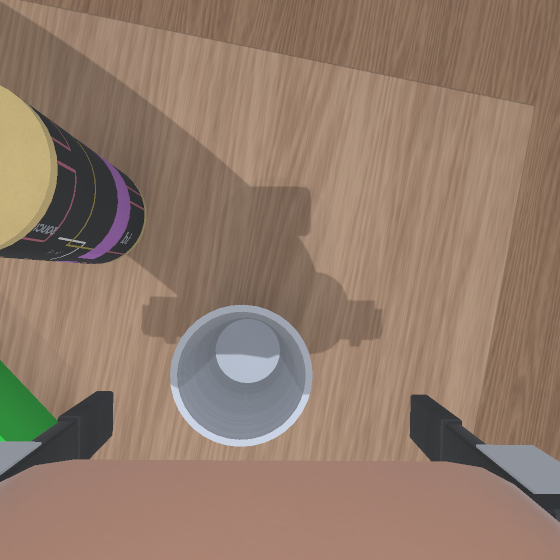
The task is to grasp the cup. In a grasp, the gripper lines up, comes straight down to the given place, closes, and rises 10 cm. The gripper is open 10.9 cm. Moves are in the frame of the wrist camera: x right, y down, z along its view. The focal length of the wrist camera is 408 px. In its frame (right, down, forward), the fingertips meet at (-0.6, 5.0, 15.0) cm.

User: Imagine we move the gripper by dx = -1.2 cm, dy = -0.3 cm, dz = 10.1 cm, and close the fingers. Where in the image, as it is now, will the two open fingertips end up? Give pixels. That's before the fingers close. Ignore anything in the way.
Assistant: (160, 354) and (338, 357)

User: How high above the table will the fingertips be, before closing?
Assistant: 2.5 cm

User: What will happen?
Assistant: It's held firmly, and lifts cleanly.
